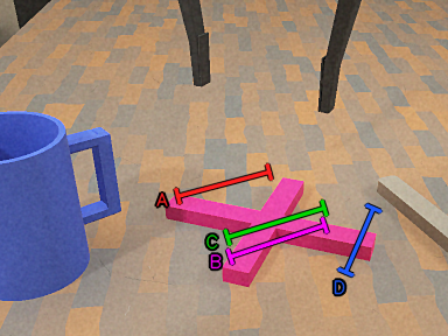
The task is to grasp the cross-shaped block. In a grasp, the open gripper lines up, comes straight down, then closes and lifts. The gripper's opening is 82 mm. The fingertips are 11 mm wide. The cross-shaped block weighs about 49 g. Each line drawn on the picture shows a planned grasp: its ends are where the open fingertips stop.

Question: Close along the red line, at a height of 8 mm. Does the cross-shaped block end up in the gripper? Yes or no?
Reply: No
